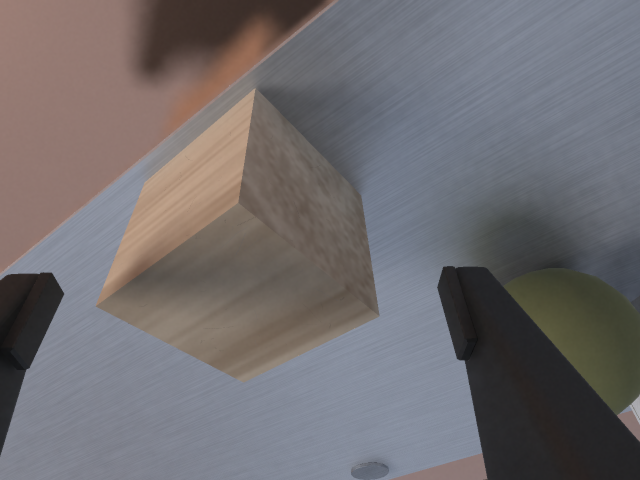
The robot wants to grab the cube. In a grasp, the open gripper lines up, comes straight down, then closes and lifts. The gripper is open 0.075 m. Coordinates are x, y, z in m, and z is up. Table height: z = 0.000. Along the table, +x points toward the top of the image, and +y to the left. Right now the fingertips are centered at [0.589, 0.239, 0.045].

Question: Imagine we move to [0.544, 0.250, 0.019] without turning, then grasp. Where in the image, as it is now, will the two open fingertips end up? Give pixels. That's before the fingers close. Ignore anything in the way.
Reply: [111, 316] and [358, 311]

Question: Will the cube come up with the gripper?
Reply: No.

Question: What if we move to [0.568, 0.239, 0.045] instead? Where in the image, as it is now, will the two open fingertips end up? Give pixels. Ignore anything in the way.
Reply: [95, 343] and [422, 336]

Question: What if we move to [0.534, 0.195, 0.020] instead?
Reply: [294, 334] and [525, 329]
